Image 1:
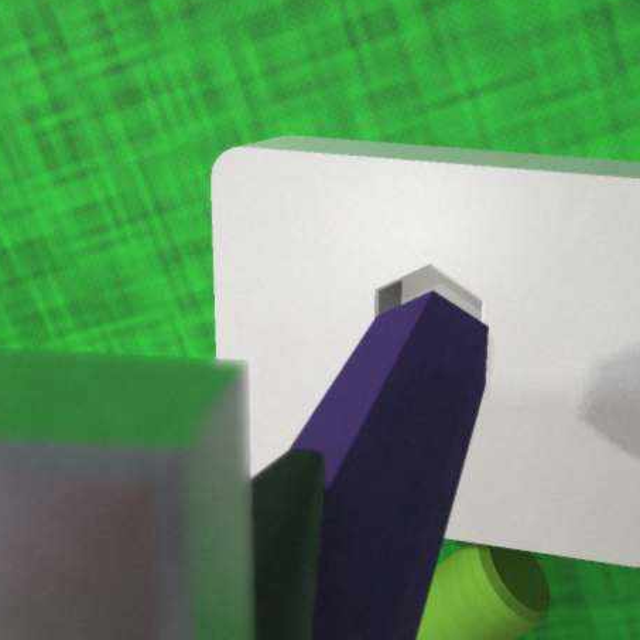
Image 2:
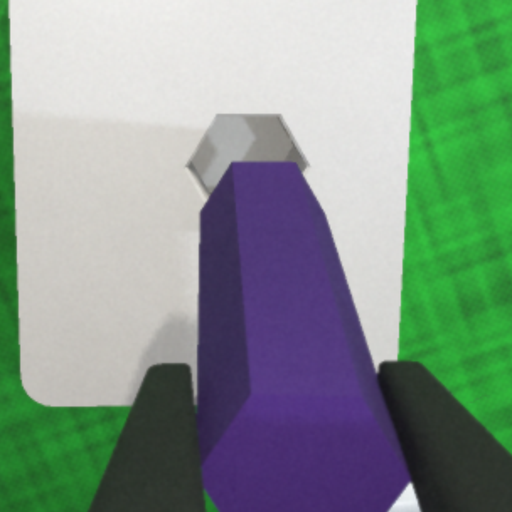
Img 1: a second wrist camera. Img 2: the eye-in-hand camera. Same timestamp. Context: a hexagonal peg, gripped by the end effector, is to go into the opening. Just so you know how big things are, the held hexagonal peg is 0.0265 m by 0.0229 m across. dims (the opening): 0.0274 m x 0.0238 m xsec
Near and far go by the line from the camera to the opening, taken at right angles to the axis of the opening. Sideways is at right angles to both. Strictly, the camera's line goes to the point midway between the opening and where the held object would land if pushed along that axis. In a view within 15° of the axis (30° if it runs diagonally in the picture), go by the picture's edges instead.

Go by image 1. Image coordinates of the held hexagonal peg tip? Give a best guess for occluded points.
(431, 351)
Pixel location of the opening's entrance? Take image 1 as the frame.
(428, 326)
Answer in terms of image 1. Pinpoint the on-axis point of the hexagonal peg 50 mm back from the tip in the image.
(371, 484)
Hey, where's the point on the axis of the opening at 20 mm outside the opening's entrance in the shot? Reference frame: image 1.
(405, 355)
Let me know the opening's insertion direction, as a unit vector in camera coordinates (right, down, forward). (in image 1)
[0.18, -0.27, 0.95]
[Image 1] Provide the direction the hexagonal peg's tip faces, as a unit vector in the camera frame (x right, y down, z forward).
[0.13, -0.34, 0.93]
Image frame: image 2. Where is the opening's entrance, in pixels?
(247, 167)
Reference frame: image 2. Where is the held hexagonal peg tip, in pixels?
(262, 213)
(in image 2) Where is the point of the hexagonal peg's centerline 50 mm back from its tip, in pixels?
(278, 318)
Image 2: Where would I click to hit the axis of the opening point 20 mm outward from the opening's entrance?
(258, 191)
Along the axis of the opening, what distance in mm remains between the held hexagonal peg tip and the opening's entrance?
19 mm
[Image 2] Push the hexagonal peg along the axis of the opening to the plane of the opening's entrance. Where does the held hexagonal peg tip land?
(251, 188)
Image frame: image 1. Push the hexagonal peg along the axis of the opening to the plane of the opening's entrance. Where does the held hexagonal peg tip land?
(450, 324)
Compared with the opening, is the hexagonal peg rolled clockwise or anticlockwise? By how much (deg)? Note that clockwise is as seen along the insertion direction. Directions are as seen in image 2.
0°
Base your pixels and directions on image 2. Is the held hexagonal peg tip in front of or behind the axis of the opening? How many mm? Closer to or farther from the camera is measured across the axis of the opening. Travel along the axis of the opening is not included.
Behind, 5 mm
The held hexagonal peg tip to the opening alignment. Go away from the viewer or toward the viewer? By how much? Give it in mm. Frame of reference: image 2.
Toward, 5 mm
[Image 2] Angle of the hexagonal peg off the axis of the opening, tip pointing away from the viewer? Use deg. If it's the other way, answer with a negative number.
-1
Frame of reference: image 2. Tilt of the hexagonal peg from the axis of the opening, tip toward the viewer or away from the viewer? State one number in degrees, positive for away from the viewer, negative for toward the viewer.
-1
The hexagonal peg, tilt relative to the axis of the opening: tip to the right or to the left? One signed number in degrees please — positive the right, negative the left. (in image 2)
5
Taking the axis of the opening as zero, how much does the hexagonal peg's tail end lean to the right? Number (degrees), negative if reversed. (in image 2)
-5
